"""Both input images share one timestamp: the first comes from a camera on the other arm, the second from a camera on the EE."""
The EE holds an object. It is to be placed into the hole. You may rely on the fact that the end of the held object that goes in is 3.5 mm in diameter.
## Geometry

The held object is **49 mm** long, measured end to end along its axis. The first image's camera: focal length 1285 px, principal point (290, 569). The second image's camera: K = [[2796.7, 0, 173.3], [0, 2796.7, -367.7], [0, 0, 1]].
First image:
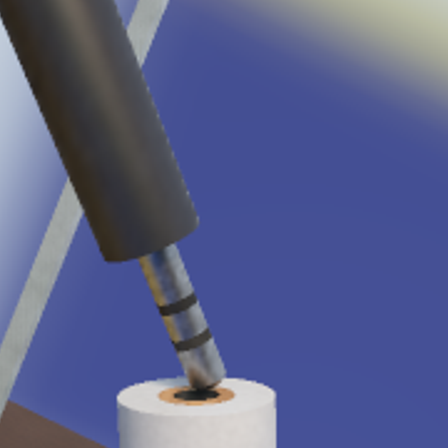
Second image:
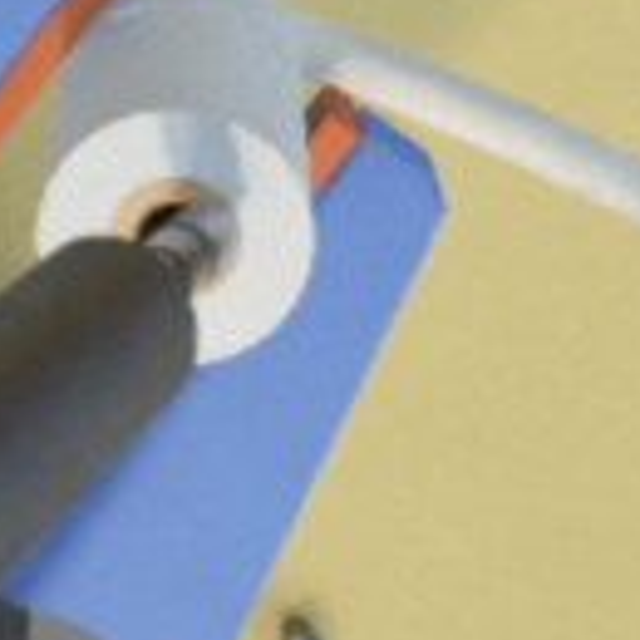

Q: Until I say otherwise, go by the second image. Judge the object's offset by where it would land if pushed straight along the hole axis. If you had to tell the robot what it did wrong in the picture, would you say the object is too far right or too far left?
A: I'd say it's too far right.
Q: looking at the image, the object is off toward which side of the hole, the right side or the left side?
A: the right side
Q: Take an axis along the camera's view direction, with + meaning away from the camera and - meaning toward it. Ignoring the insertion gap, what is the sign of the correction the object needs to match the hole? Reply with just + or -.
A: +
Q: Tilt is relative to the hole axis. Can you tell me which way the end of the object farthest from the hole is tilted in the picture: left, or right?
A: Left
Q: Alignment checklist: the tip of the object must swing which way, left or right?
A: left
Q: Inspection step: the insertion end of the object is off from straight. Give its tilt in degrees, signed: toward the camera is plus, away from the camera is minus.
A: -5.0°
